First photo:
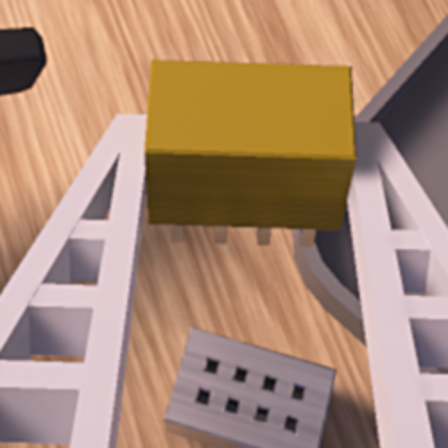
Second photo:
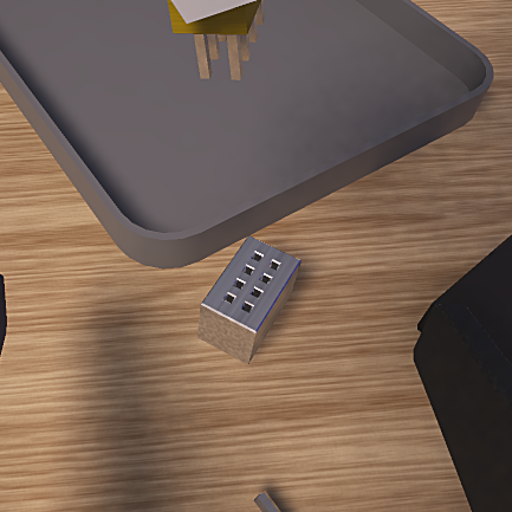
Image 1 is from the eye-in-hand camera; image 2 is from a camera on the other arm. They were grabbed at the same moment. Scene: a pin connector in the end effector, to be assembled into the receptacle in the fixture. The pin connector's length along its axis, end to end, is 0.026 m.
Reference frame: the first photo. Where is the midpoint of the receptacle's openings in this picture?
(251, 394)

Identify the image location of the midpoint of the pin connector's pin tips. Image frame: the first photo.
(242, 219)

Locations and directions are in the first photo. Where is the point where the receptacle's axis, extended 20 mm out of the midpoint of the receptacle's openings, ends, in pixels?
(254, 376)

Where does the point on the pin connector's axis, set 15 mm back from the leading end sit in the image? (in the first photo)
(247, 157)

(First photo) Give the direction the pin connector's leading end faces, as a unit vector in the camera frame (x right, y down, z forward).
[-0.02, 0.64, 0.77]

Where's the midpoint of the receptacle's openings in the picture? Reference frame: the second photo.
(252, 281)

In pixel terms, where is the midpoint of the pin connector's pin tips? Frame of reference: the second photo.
(233, 48)

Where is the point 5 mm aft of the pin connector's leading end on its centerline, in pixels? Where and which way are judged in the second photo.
(230, 19)

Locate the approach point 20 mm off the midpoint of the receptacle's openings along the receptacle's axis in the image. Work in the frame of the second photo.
(262, 233)

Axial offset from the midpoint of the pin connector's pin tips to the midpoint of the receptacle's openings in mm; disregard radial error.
69.3 mm

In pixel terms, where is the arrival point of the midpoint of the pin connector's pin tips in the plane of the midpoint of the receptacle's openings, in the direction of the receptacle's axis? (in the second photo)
(208, 280)

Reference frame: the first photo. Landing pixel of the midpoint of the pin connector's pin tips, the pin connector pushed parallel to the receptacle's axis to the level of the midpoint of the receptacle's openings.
(233, 327)

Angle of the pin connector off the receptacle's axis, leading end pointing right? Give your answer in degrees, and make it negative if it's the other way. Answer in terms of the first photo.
-1

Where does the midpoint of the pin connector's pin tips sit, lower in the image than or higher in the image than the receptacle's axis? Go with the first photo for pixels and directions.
higher

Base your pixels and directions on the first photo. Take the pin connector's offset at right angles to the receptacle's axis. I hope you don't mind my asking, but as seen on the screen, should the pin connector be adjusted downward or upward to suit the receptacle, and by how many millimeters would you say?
Downward, 10.9 mm

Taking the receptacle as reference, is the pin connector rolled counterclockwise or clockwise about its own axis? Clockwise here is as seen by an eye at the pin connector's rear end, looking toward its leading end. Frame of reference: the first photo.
counterclockwise

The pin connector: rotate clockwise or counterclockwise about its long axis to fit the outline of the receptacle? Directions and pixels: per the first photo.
clockwise

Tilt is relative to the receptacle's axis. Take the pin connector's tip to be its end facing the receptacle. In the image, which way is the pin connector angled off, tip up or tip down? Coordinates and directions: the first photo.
Tip down

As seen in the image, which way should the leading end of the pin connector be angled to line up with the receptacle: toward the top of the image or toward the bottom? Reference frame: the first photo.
top

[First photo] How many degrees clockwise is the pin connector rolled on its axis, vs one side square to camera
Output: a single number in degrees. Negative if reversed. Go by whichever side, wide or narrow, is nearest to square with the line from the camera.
-3
